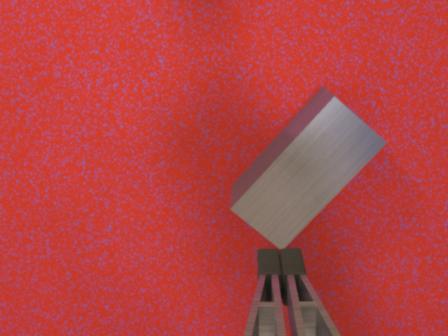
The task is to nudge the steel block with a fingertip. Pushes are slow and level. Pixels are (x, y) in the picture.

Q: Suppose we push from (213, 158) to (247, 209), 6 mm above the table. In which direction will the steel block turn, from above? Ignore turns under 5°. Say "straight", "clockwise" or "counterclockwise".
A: counterclockwise
